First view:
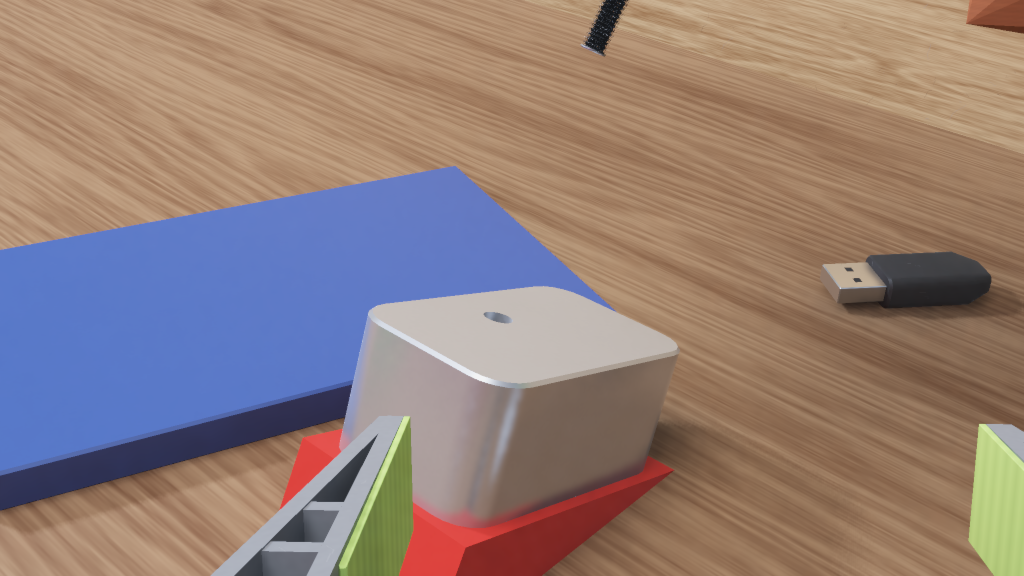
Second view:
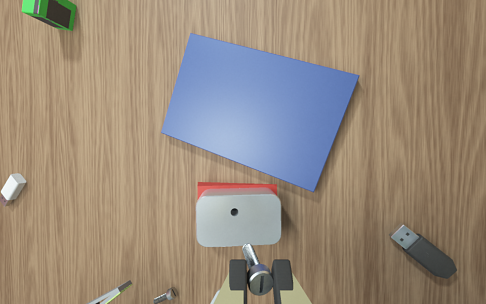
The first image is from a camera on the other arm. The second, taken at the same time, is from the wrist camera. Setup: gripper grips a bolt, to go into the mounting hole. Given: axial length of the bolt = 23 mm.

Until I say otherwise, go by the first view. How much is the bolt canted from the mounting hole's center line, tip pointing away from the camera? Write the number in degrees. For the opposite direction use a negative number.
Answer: -3.0
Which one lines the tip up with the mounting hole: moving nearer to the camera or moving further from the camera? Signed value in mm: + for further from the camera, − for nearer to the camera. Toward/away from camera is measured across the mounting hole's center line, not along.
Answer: -3
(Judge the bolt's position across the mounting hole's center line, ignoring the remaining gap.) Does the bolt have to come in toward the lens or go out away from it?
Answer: in
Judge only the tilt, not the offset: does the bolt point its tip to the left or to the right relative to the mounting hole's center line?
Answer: left
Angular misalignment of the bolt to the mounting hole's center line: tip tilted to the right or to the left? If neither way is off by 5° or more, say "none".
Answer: left
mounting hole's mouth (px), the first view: (498, 317)
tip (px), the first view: (592, 51)
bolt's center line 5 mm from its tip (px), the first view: (604, 24)
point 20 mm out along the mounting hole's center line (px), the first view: (525, 212)
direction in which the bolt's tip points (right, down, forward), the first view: [-0.41, 0.89, 0.23]
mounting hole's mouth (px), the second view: (234, 212)
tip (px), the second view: (247, 248)
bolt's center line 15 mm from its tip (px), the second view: (256, 270)
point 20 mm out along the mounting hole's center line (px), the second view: (235, 222)
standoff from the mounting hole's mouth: 50 mm
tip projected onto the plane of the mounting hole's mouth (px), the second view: (242, 214)
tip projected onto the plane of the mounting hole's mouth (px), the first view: (522, 318)
